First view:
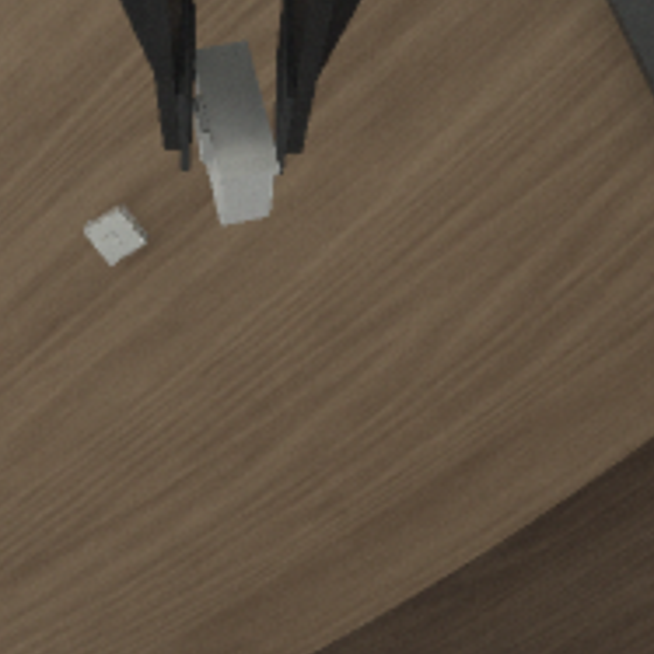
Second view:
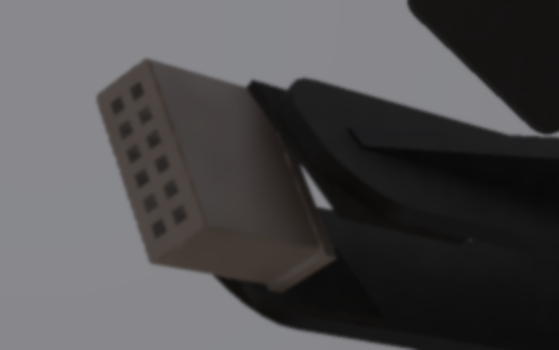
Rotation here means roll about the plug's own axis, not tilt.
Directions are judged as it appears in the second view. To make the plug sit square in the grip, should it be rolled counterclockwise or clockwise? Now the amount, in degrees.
14 degrees counterclockwise
